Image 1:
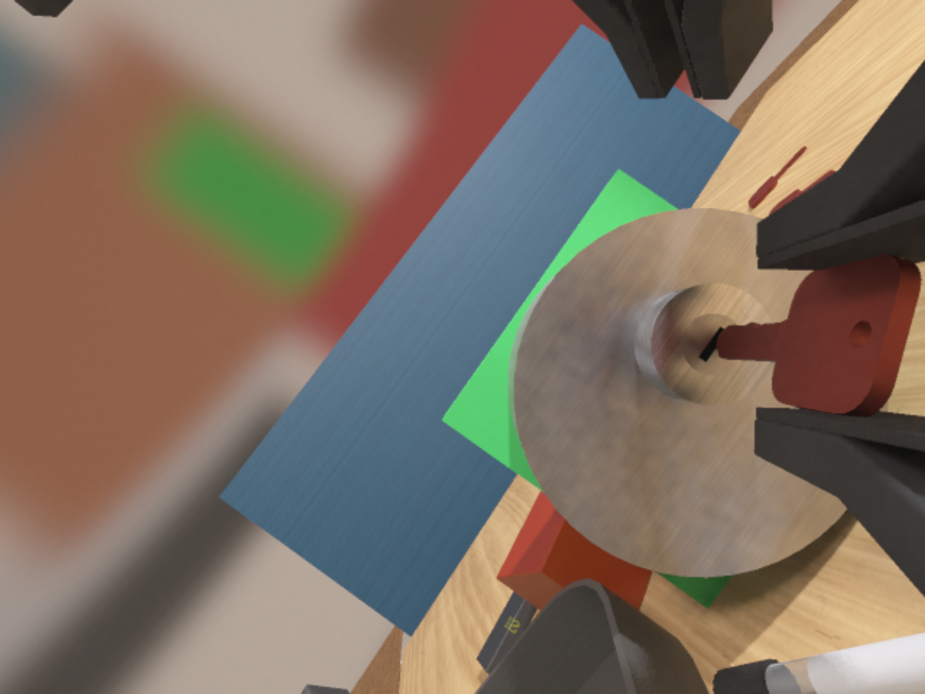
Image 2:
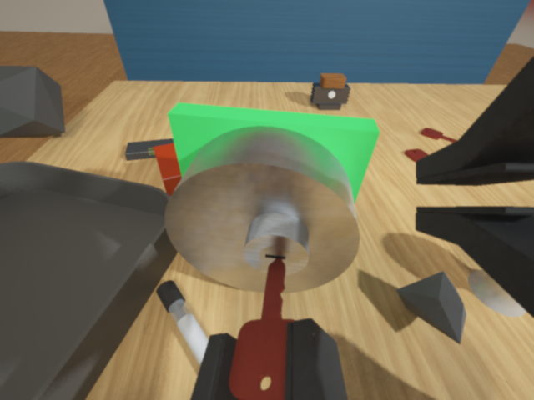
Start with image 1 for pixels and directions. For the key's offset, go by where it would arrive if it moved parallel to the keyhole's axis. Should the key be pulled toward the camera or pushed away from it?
pulled
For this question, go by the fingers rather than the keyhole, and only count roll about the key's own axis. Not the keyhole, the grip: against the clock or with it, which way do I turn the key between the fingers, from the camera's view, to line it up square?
against
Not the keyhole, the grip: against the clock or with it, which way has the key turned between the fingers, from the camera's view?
with
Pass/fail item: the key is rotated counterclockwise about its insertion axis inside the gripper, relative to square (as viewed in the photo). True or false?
False
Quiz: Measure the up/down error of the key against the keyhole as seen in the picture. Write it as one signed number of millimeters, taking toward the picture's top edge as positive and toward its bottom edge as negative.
+0.8 mm
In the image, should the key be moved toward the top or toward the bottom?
Bottom
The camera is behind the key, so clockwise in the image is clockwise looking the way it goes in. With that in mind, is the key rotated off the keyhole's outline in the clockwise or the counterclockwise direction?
It's rotated off in the counterclockwise direction.
